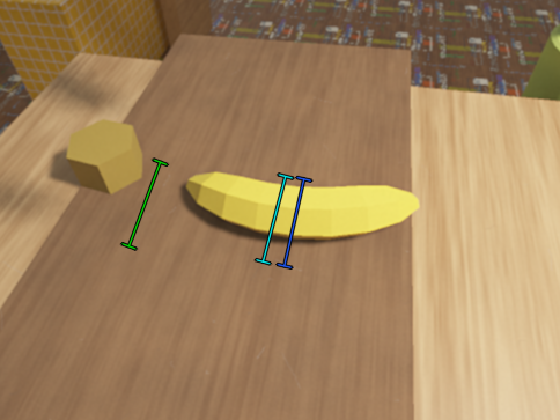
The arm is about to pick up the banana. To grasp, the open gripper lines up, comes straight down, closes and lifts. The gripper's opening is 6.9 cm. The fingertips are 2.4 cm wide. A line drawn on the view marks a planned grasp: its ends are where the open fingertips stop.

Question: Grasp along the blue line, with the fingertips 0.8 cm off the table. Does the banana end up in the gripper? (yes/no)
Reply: yes
